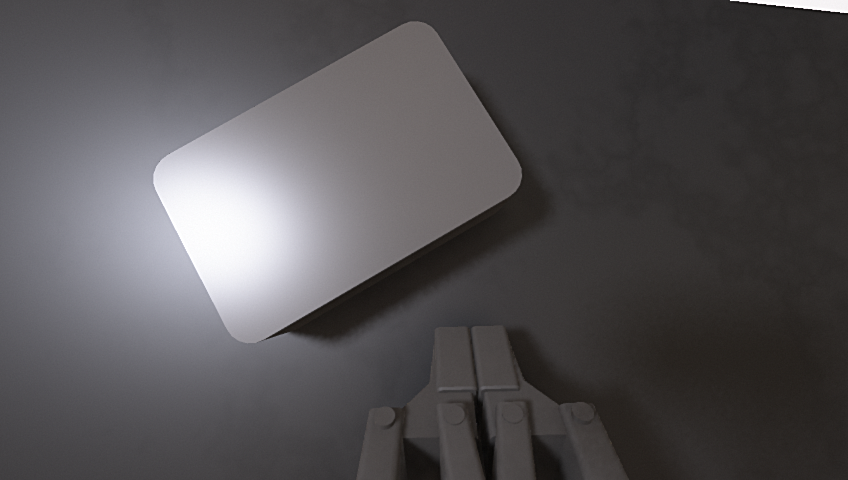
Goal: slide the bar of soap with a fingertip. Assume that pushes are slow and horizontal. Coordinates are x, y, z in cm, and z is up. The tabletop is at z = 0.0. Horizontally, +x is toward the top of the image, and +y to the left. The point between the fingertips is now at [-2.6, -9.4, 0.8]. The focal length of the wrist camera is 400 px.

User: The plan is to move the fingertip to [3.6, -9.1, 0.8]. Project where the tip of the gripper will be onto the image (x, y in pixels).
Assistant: [457, 145]

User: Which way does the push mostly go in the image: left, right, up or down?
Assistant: up

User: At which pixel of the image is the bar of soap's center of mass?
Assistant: [346, 187]

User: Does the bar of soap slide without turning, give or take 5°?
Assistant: No.
